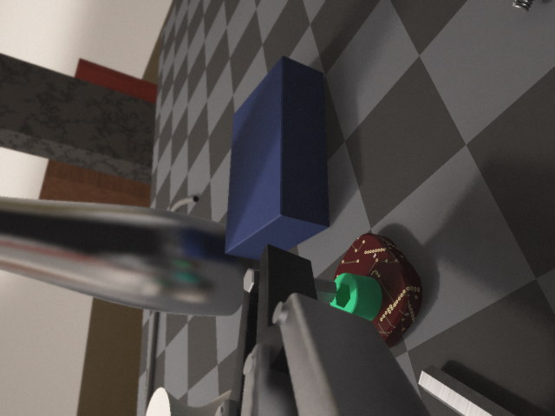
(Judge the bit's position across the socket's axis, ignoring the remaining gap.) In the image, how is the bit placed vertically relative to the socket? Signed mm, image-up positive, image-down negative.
+0.7 mm
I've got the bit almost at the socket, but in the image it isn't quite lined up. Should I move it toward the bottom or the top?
bottom
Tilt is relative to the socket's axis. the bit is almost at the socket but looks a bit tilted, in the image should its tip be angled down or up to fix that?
its tip should be angled down.
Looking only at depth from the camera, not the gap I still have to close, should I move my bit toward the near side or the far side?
Toward the near side.
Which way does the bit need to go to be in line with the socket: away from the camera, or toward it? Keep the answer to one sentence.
It needs to go toward the camera.
